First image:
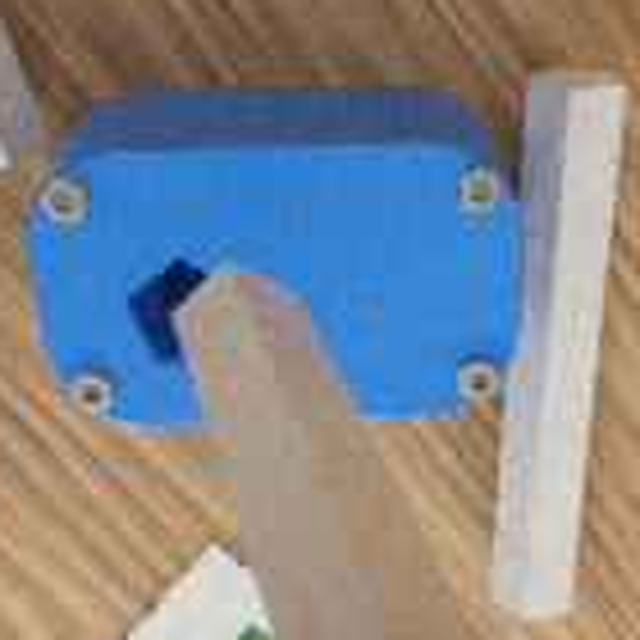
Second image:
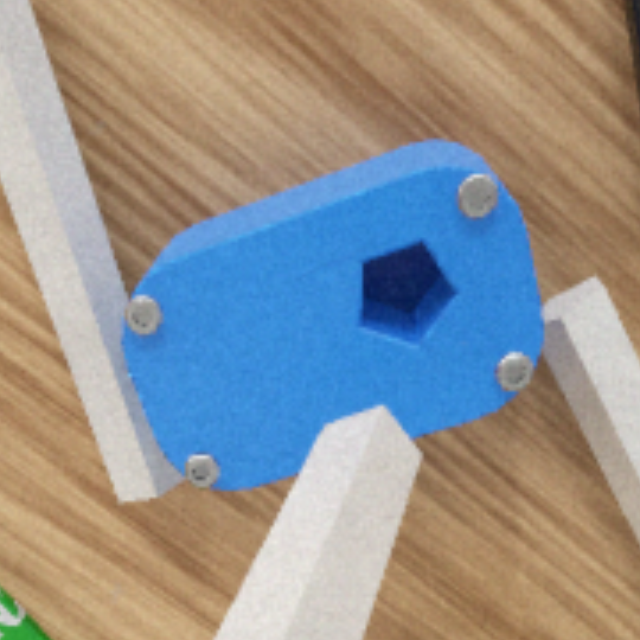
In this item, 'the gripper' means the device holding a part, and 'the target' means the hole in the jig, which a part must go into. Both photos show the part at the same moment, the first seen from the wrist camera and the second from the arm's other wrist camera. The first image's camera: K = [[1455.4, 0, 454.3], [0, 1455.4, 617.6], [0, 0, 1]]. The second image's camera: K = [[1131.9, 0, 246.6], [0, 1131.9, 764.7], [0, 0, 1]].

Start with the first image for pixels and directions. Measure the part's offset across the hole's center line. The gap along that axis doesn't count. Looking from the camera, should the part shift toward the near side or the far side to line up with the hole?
Far side

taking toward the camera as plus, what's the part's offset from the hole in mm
+12.2 mm

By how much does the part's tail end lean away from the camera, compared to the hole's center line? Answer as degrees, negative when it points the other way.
-3.0

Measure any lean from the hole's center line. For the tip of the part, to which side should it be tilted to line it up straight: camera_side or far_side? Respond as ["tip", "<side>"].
["tip", "camera_side"]

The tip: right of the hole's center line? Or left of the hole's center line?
right

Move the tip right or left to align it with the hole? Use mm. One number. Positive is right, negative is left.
-5.7

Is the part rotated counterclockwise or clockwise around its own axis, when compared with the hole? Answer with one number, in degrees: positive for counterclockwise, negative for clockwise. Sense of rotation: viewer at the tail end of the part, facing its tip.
4.6

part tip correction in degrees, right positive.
10.3

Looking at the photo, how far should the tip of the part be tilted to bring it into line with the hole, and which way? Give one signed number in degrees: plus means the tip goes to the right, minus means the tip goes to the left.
10.3°
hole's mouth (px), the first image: [186, 315]
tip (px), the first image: [237, 322]
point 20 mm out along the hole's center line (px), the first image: [173, 381]
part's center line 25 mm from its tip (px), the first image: [278, 421]
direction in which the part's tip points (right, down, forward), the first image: [-0.27, -0.52, 0.81]
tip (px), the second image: [369, 454]
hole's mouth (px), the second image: [404, 295]
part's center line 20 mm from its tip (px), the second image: [339, 525]
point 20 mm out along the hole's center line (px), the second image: [409, 331]
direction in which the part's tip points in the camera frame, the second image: [0.25, -0.61, 0.75]
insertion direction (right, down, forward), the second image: [0.08, -0.57, 0.82]
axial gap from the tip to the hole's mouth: 29.9 mm
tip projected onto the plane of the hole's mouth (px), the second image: [366, 385]
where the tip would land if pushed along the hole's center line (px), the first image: [248, 230]
